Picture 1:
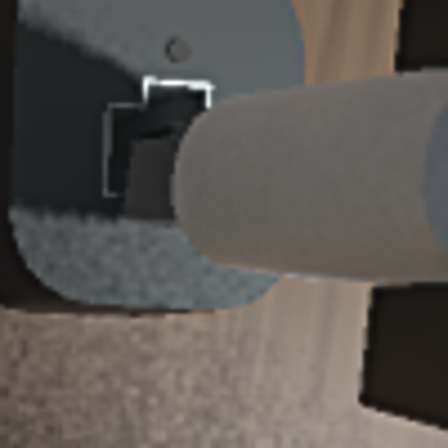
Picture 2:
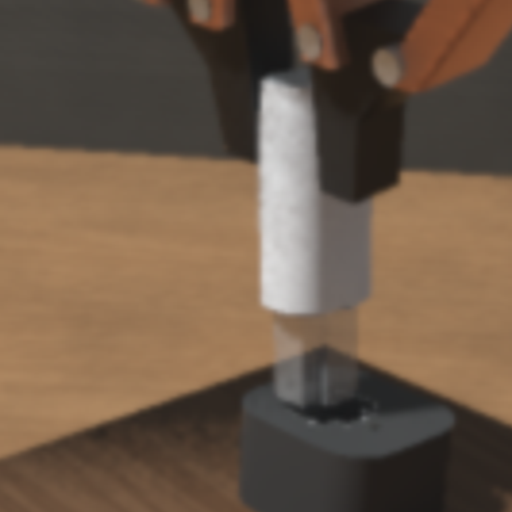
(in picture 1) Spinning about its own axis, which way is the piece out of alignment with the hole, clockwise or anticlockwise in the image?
It's out clockwise.
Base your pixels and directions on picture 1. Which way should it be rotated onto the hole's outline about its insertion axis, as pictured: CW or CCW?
CCW
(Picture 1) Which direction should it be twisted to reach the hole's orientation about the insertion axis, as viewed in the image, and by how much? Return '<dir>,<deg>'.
counterclockwise,4
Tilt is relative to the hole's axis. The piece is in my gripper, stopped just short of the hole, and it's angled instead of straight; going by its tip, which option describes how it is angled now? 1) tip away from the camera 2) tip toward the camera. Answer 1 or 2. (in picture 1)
1
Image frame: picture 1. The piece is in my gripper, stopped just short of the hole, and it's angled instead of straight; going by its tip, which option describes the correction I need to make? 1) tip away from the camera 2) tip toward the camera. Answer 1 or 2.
2
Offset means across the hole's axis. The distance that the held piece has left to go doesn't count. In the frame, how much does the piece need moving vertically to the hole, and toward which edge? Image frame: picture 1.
3.2 mm, toward the top edge
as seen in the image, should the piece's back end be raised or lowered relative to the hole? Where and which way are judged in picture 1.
it should be raised.
